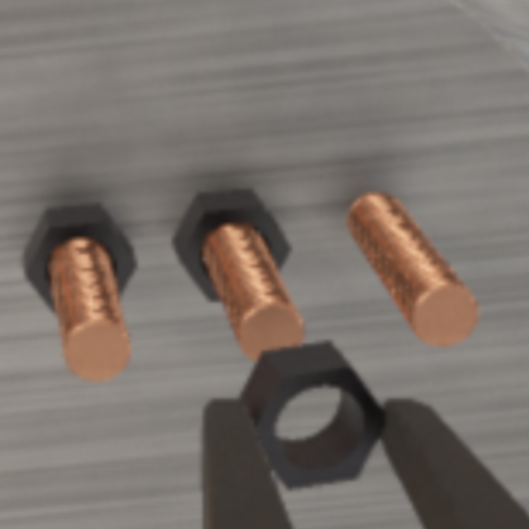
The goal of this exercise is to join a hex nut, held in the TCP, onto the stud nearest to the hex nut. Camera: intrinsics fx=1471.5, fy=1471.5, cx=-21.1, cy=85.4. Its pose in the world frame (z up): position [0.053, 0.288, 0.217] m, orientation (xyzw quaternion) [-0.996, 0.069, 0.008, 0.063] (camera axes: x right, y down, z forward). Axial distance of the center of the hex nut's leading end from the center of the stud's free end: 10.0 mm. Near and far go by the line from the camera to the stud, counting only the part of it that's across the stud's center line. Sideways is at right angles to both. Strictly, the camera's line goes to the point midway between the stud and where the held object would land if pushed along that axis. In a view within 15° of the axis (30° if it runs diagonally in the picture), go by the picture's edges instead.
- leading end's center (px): (297, 399)
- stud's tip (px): (271, 334)
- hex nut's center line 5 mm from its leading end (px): (319, 428)
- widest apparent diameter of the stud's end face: 67 px
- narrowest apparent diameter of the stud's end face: 60 px
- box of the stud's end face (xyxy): [238, 304, 304, 365]
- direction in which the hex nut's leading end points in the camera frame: [-0.12, -0.25, 0.96]
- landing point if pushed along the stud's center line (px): (271, 340)
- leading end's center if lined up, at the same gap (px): (297, 392)
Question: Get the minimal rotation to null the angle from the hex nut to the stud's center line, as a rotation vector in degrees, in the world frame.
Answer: [2, -6, -3]
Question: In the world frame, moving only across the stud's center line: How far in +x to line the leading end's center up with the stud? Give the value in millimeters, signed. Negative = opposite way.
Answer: 0.0
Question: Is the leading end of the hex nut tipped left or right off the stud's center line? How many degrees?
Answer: left, 7°
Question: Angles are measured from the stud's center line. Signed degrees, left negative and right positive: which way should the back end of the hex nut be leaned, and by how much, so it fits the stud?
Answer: -7°
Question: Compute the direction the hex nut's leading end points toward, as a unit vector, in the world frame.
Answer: [-0.10, 0.38, -0.92]
